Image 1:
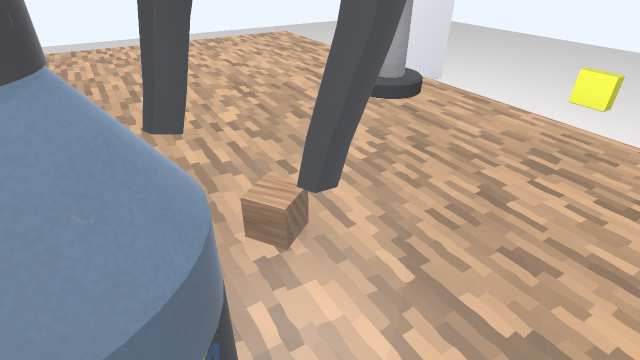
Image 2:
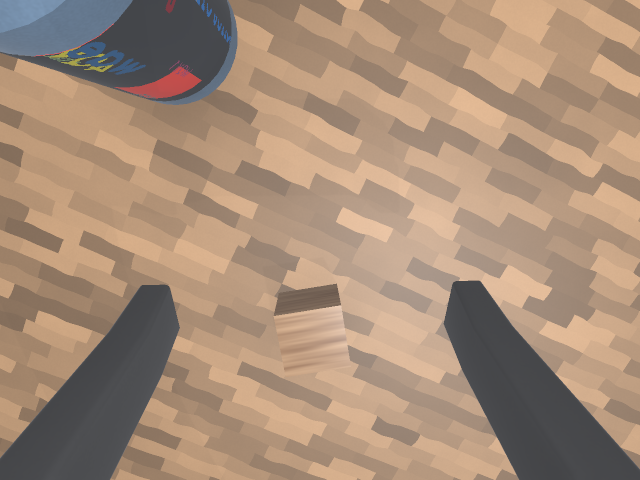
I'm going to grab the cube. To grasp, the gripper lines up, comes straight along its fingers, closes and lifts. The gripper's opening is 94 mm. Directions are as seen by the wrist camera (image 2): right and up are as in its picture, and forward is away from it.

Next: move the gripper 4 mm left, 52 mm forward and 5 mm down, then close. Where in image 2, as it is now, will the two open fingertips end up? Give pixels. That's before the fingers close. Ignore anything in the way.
[205, 301] and [405, 298]

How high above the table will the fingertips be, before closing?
19 mm

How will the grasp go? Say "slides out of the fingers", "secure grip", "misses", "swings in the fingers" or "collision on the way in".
secure grip

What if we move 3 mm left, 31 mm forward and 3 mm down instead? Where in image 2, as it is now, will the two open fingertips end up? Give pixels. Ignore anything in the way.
[193, 303] and [416, 300]

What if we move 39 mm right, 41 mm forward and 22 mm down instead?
[296, 341] and [506, 338]

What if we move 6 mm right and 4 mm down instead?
[191, 318] and [464, 314]

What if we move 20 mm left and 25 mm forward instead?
[147, 297] and [379, 294]

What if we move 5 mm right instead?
[190, 308] and [462, 304]
